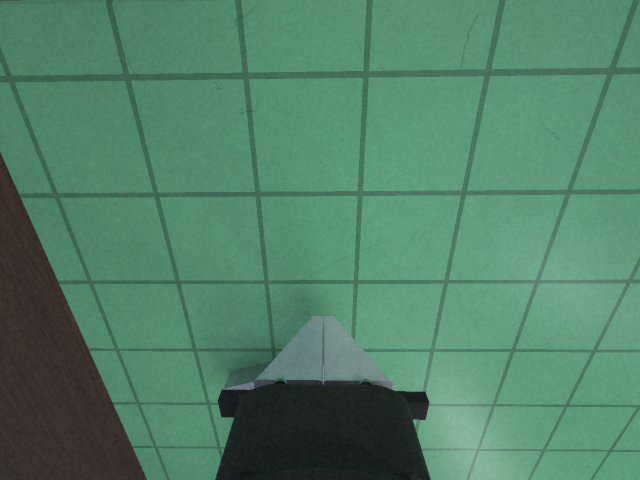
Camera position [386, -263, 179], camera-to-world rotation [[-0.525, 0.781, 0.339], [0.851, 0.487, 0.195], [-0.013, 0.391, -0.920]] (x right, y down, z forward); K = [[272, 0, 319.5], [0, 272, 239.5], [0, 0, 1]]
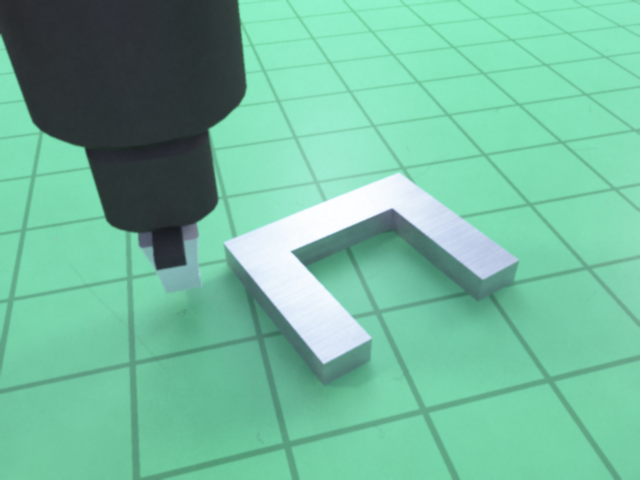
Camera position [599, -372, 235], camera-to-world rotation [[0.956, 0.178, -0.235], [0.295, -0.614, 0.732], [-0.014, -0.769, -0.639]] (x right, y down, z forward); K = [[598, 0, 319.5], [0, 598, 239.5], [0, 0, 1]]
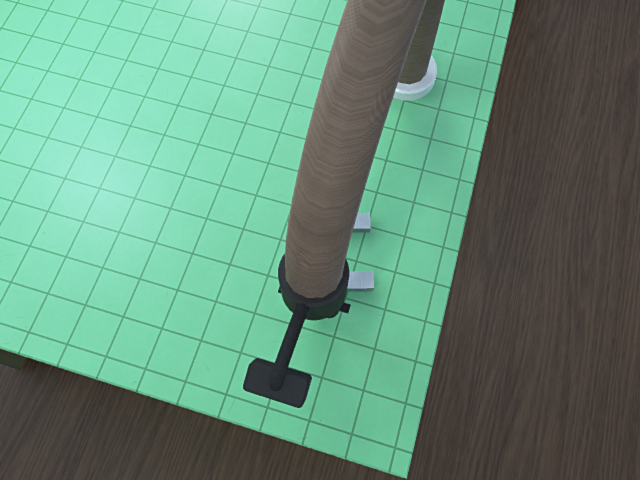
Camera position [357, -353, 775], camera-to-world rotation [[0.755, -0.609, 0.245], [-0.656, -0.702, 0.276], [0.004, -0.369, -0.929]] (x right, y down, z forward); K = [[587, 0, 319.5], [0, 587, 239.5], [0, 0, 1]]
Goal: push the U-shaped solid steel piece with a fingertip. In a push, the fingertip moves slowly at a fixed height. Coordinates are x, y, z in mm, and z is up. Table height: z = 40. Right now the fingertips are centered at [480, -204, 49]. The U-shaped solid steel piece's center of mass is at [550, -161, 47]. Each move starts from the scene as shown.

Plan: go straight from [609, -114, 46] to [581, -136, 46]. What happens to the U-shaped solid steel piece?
It slides along with almost no turn.

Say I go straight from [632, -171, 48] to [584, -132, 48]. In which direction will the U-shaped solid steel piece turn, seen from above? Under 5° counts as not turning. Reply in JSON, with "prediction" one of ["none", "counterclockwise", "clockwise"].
{"prediction": "counterclockwise"}

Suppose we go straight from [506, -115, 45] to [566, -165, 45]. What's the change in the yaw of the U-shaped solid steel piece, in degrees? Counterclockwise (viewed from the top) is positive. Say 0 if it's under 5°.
-22
